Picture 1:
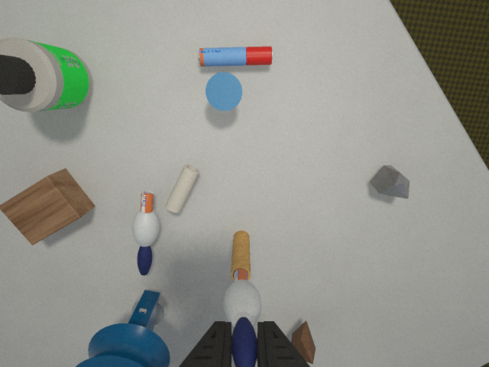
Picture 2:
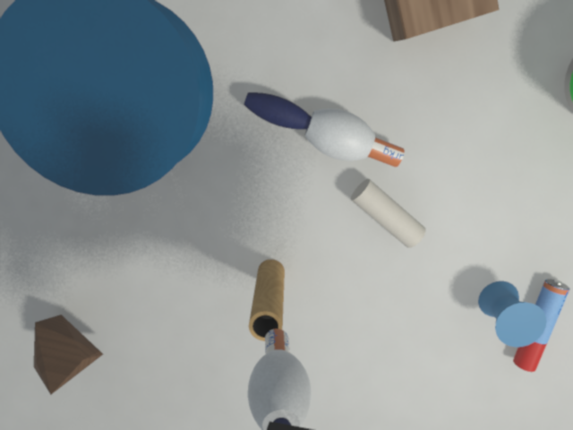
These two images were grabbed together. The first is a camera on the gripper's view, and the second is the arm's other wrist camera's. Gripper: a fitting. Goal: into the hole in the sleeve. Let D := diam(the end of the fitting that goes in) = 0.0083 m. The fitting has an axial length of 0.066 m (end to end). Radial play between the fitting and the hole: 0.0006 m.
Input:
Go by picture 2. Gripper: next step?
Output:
Swing the fitting's rear end 4° to the left and 3° toward the viewer, pivoting on its tip. Shift the fitting 4.3 mm to the left and 0.7 mm toward the viewer. Then push it straight in.
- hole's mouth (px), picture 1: [240, 275]
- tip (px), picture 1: [240, 274]
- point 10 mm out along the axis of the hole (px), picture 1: [240, 285]
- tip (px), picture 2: [276, 338]
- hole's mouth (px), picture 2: [265, 326]
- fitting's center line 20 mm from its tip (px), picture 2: [278, 376]
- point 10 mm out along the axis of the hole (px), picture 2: [264, 342]
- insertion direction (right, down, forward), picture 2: [0.00, -0.31, 0.95]
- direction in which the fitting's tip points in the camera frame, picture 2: [-0.06, -0.36, 0.93]
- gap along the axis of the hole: 5.9 mm
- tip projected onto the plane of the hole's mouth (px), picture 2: [277, 329]
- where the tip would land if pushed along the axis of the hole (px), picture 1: [240, 268]
